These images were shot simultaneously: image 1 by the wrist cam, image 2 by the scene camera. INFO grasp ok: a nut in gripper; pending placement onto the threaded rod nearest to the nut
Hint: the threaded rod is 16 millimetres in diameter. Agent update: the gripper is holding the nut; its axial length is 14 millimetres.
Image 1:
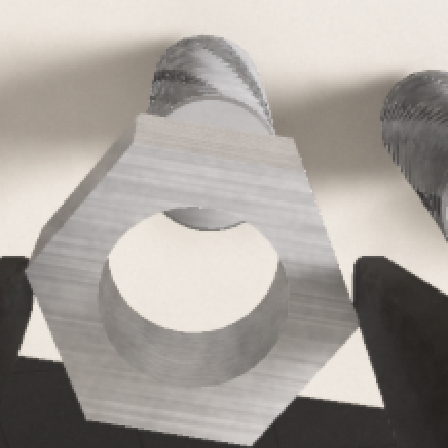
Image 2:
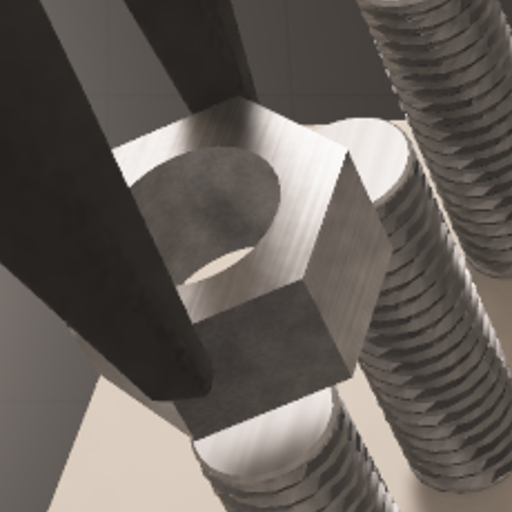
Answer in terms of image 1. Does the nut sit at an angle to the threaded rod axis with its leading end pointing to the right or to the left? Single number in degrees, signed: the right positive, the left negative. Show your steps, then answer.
Leading end at [193, 252]
10 mm back along its center line: [193, 285]
If it were straight, that would be at [193, 285]
The difference has a component of 0.0 px to the right
At about 11.17 px/mm, that's 0.0 / 11.17 = 0.0 mm
Its rear end leans asin(0.0 / 10) = 0° that way
So: 0

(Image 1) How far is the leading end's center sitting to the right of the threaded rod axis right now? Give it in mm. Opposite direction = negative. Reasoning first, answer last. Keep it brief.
Leading end at [193, 252], threaded rod at [210, 165]
Gap along the axis ≈ 17.1 mm
Pushed straight on, it lands at [193, 205]
Its miss has a component of 17.1 px to the left
Scale that way ≈ 9.14 px/mm
Offset = 17.1 / 9.14 = 1.9 mm
So: -1.9

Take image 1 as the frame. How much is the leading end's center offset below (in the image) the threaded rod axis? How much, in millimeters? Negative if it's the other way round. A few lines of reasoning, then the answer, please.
Leading end at [193, 252], threaded rod at [210, 165]
Gap along the axis ≈ 17.1 mm
Pushed straight on, it lands at [193, 205]
Its miss has a component of 40.7 px toward the bottom of the picture
Scale that way ≈ 8.82 px/mm
Offset = 40.7 / 8.82 = 4.6 mm
So: +4.6
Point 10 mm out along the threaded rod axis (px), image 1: [211, 188]
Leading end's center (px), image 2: [244, 313]
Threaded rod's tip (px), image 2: [261, 416]
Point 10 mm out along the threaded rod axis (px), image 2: [226, 352]
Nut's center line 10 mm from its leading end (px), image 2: [205, 241]
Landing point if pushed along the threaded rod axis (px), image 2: [304, 426]

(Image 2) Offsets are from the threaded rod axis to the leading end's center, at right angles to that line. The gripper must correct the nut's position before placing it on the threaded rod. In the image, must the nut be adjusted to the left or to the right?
To the left
